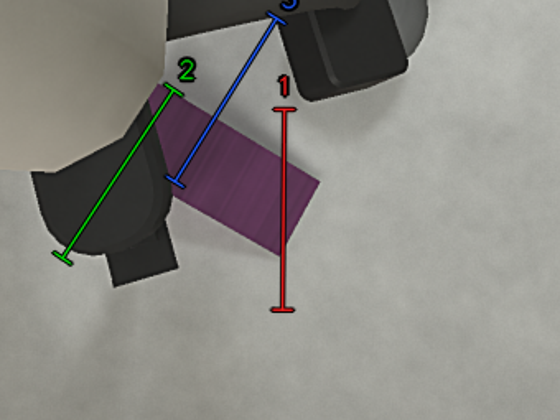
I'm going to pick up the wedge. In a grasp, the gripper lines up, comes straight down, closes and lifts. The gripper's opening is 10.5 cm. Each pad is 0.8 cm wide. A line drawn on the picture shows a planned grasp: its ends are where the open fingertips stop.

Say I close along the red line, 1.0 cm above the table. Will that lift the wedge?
No.
